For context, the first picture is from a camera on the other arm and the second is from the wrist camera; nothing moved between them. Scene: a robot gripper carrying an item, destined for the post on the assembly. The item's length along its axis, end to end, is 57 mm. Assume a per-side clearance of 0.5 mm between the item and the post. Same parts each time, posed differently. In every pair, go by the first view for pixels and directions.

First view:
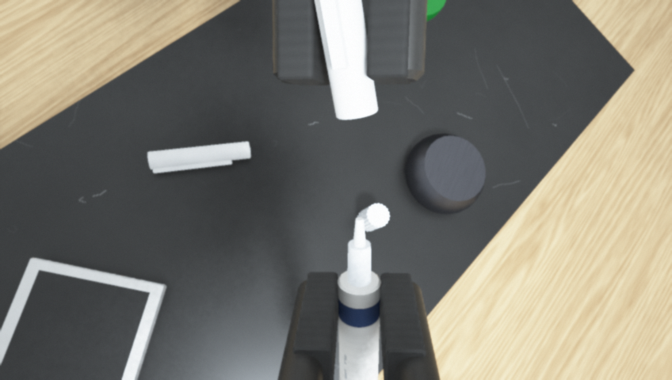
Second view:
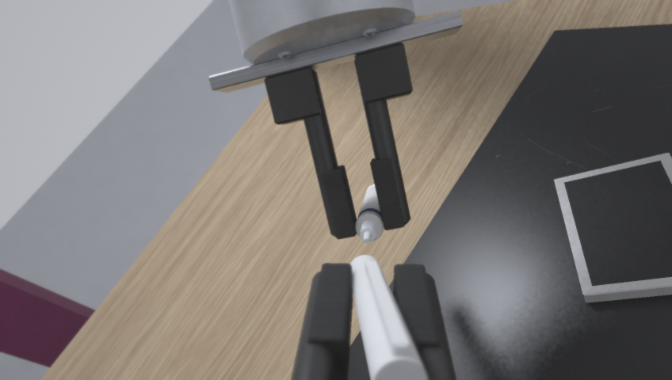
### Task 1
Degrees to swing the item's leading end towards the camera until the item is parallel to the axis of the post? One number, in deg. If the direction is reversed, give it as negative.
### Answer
-2.7
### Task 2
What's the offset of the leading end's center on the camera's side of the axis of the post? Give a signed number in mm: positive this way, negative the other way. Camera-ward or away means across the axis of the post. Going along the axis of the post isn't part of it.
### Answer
-1
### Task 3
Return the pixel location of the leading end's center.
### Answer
[357, 114]
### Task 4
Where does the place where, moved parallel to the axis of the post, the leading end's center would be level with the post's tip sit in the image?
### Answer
[356, 216]
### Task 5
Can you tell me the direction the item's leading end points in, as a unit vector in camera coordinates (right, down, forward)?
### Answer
[0.18, 0.92, 0.35]

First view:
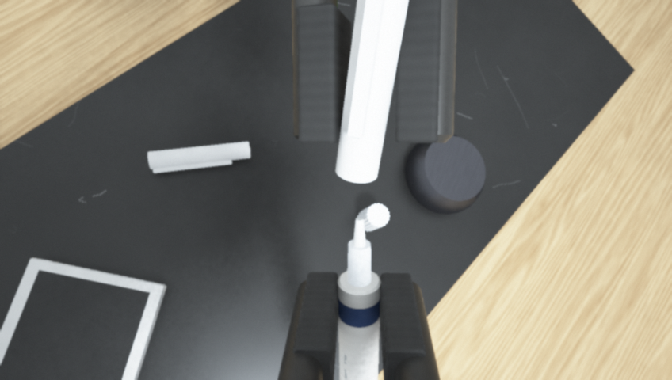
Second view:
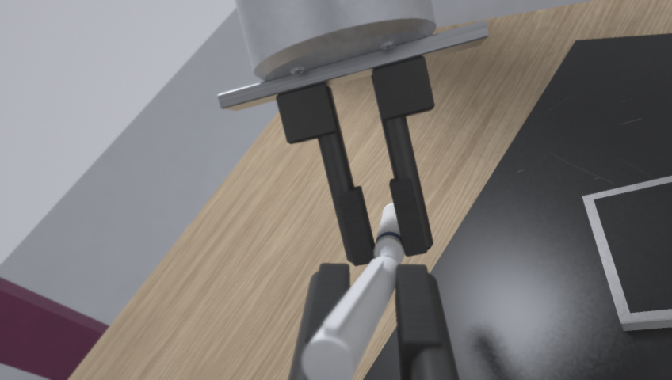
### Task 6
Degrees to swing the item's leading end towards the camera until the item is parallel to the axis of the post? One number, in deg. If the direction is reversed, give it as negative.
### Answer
2.9
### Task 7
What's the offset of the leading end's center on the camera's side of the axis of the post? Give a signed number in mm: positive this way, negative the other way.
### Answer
4
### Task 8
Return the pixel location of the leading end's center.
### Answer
[356, 174]
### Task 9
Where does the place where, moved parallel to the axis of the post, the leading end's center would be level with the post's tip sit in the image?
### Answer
[356, 226]
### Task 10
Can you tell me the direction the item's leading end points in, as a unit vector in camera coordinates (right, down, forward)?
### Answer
[-0.12, 0.88, 0.46]

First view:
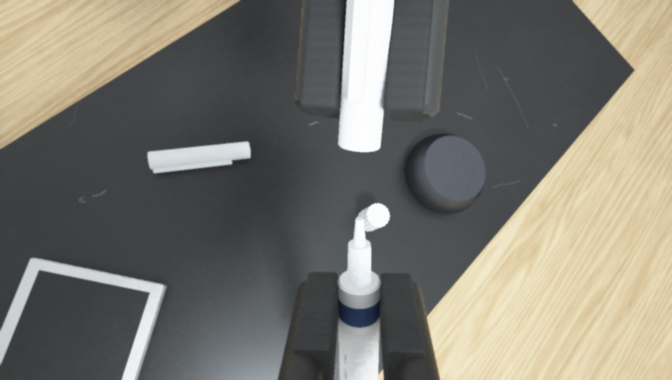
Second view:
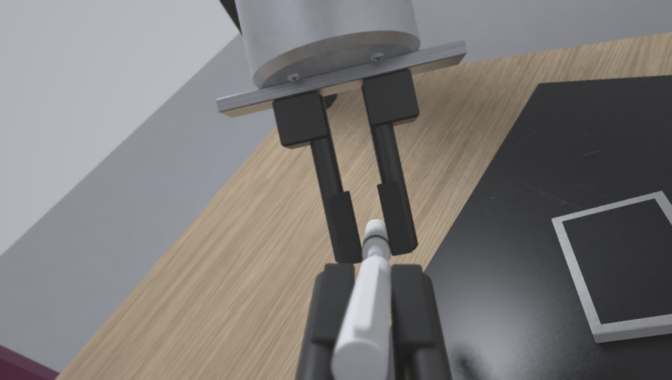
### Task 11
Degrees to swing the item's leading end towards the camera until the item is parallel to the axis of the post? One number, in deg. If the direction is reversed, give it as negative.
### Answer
-4.3
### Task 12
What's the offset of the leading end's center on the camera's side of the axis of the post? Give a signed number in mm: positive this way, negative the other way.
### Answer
2
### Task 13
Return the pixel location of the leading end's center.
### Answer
[359, 146]
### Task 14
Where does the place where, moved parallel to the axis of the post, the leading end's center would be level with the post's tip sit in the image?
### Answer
[358, 221]
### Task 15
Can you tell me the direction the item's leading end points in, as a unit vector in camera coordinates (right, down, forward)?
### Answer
[-0.06, 0.94, 0.34]

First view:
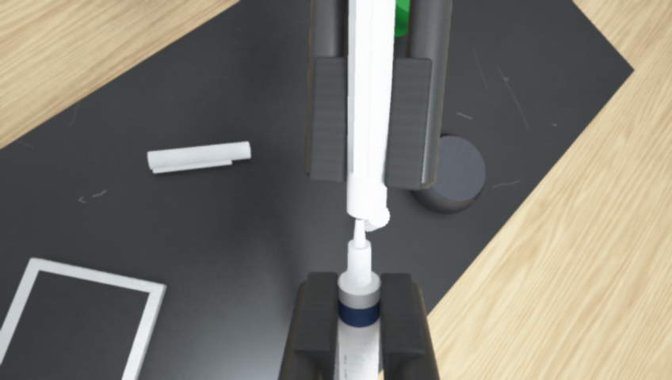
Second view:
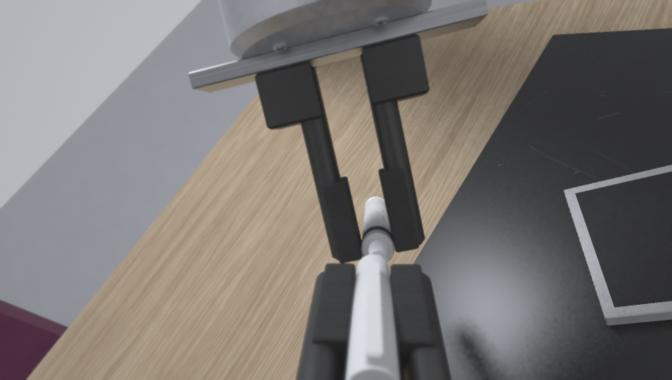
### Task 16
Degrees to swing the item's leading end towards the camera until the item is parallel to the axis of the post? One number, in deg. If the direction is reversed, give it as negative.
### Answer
-3.5
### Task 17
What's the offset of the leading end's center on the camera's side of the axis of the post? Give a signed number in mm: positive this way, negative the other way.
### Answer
1
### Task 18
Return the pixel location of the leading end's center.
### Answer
[366, 211]
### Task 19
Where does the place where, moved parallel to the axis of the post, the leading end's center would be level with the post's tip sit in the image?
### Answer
[366, 220]
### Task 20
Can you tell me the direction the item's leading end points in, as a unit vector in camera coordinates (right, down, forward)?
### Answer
[0.00, 0.94, 0.35]

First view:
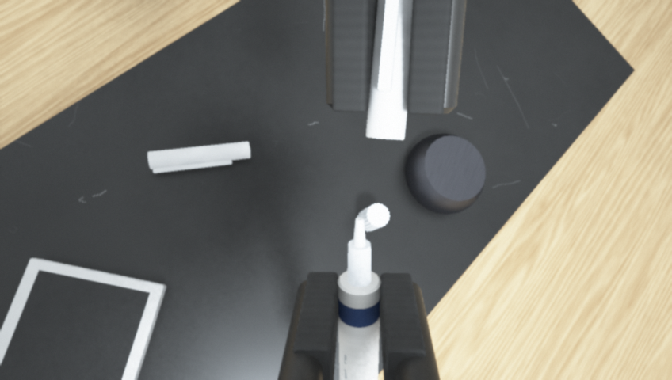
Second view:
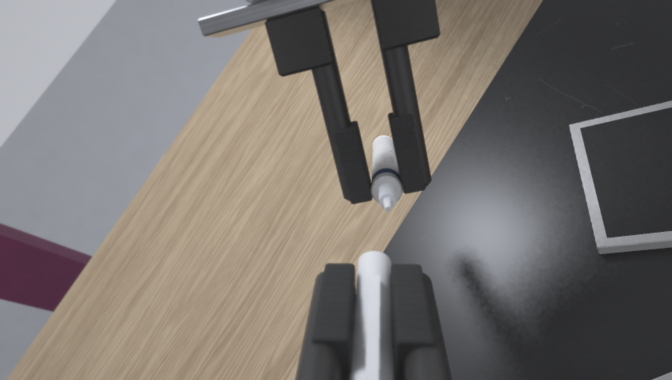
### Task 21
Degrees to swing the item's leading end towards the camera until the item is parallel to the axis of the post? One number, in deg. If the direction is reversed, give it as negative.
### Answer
-17.8
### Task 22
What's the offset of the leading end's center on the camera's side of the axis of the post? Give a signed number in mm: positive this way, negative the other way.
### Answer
-9
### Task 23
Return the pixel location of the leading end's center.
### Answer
[384, 138]
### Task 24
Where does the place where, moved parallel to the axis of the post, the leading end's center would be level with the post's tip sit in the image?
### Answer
[382, 204]
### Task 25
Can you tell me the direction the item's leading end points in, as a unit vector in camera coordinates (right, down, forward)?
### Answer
[-0.08, 0.99, 0.12]
